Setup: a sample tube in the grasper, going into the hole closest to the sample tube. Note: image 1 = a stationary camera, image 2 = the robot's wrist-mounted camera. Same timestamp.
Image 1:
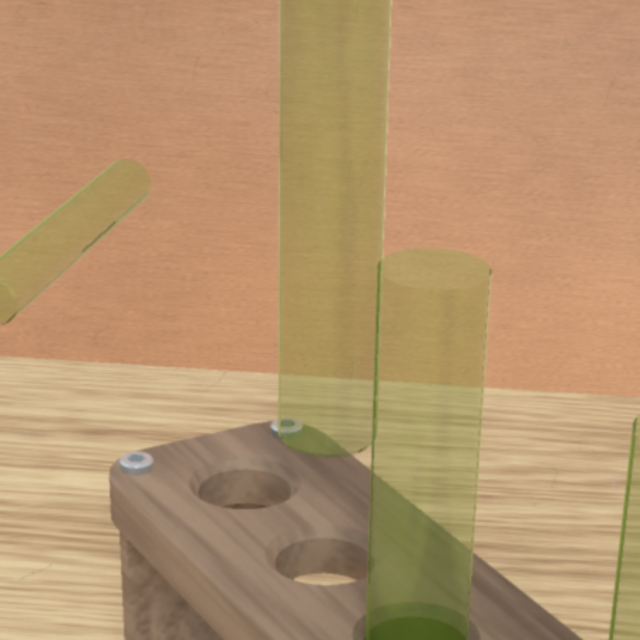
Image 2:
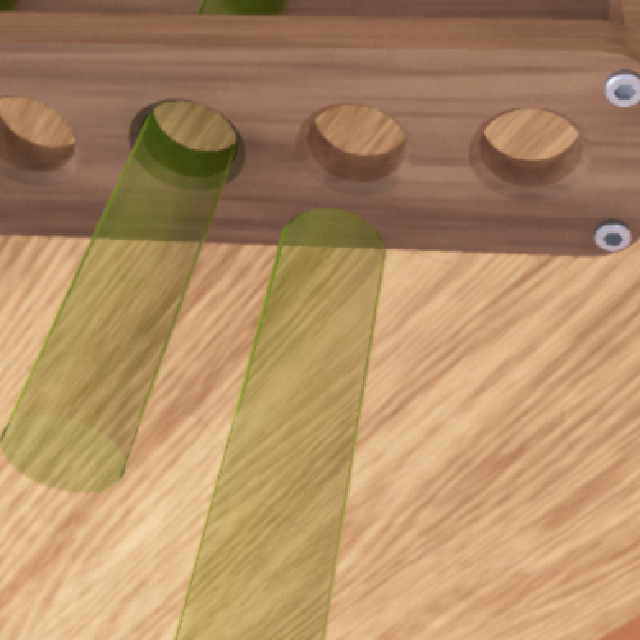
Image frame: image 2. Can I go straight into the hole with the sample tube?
Yes. It's lined up and straight, so push it straight in.
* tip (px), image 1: (327, 437)
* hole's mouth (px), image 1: (324, 553)
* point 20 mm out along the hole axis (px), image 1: (327, 433)
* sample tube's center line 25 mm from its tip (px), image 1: (330, 274)
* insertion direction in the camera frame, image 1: [-0.05, 0.87, 0.49]
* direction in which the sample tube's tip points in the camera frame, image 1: [-0.05, 0.87, 0.49]
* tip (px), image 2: (334, 243)
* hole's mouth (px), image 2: (355, 151)
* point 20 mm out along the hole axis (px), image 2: (335, 246)
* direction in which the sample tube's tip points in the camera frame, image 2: [0.10, -0.59, 0.80]
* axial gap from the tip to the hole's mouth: 1.95 cm
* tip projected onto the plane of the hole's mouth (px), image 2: (353, 150)
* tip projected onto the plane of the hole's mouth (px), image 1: (325, 554)
